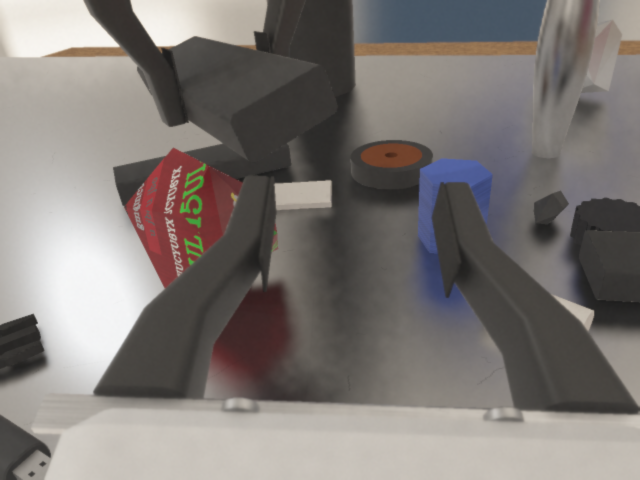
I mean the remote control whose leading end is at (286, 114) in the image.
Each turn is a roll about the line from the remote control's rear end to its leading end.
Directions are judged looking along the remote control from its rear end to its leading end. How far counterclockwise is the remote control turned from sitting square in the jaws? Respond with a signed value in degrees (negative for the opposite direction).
-16
